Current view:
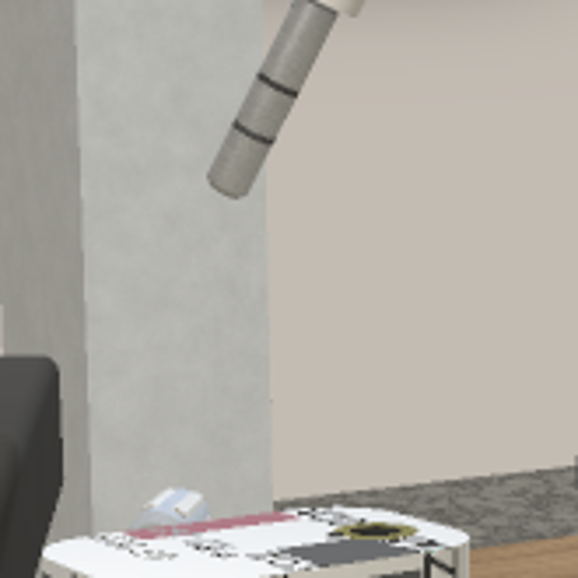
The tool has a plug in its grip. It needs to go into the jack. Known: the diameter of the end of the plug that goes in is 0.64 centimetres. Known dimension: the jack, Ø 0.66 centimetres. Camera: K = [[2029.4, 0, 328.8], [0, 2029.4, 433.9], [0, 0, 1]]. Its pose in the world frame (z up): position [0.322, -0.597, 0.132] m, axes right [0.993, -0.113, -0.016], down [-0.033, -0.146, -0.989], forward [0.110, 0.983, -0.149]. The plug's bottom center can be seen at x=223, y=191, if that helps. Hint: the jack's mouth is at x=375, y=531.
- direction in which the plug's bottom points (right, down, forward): [-0.46, 0.84, 0.28]
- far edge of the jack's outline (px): x=374, y=526
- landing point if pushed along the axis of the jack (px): x=231, y=491
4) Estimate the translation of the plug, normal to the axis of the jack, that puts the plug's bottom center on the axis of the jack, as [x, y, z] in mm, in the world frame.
[16.4, -33.1, 0.0]
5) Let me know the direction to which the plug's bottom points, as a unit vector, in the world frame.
[-0.45, 0.21, -0.87]
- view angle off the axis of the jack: 79°
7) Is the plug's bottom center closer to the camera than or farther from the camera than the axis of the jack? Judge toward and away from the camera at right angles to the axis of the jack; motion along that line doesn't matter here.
farther
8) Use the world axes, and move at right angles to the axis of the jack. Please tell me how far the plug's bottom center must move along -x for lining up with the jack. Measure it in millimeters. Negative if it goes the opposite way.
-16
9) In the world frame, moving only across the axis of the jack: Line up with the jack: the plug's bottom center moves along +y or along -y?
-y
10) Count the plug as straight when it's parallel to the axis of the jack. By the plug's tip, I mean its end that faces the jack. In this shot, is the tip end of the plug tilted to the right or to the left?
It's tilted to the left.
